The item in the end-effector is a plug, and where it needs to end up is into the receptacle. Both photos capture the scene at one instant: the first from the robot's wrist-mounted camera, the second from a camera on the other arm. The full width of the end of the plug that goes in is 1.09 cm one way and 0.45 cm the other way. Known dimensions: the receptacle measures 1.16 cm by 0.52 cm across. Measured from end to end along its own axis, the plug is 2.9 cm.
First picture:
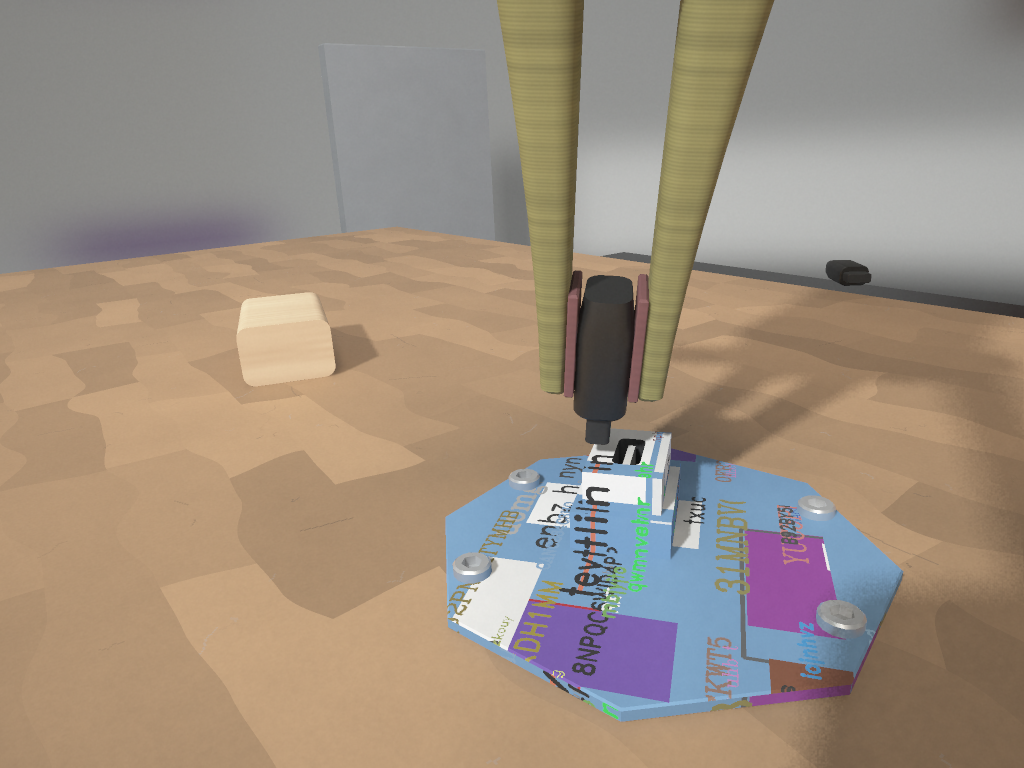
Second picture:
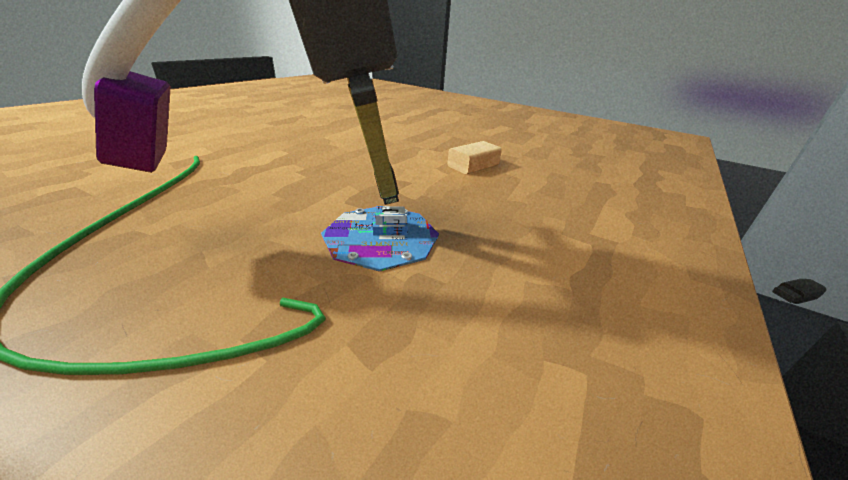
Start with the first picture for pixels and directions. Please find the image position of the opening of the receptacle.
(629, 451)
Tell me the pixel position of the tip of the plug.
(598, 427)
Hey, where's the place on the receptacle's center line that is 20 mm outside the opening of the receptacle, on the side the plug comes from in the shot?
(630, 351)
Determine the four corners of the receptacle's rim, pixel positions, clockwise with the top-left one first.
(619, 437), (646, 440), (639, 465), (610, 463)
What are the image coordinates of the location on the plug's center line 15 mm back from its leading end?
(603, 361)
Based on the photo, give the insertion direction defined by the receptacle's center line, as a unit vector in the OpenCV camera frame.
[0.05, 0.94, 0.33]
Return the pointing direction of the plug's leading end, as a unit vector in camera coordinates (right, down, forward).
[0.01, 0.84, 0.55]
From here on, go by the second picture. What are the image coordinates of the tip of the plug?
(391, 201)
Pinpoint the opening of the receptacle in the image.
(390, 210)
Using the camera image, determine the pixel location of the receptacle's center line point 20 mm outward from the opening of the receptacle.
(390, 184)
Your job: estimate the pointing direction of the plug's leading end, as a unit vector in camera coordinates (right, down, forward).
[0.15, 0.76, 0.64]
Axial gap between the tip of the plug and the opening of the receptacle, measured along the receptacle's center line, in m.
0.004 m
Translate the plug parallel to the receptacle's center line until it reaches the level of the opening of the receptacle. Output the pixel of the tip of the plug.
(391, 206)
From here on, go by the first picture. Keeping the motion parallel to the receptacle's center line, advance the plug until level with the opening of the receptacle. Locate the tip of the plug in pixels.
(598, 447)
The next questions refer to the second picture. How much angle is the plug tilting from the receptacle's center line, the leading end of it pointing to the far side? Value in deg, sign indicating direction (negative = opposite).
6
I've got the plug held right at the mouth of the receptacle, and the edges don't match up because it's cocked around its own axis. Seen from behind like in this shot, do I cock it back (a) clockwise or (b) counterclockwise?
a
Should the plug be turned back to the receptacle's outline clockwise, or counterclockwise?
clockwise
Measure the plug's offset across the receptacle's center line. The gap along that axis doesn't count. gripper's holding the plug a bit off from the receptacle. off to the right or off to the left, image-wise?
to the right
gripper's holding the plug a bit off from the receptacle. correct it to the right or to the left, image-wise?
to the left
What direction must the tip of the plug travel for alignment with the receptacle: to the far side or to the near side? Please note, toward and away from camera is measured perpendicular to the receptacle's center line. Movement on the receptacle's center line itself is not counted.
Near side
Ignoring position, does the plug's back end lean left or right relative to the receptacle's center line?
Left
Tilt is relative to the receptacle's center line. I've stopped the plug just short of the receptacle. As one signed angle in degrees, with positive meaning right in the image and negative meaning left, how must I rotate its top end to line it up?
13°
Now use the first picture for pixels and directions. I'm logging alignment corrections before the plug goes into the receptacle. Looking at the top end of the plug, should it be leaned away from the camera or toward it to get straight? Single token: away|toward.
away
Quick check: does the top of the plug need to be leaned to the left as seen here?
Yes.
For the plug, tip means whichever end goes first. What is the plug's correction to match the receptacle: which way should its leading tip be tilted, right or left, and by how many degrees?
Right, 4 degrees
